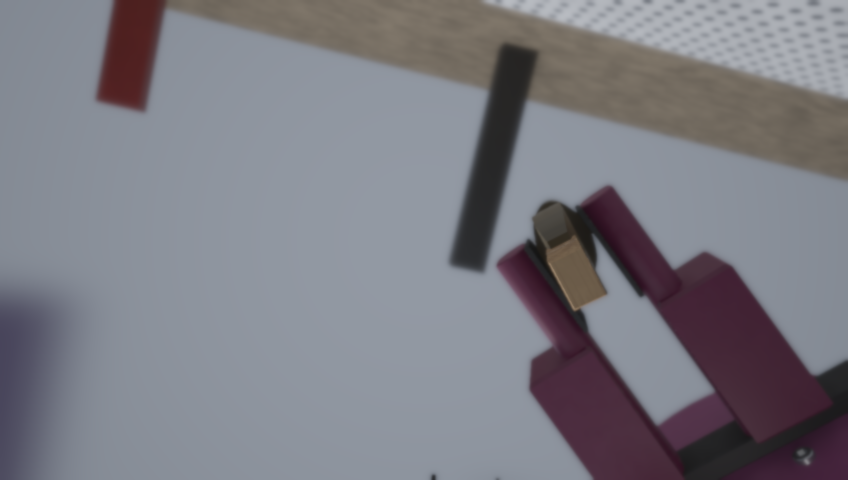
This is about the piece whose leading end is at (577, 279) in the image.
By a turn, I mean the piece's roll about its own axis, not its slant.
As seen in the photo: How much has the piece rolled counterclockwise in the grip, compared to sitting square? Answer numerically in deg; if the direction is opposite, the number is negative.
-7
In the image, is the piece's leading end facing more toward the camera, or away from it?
toward
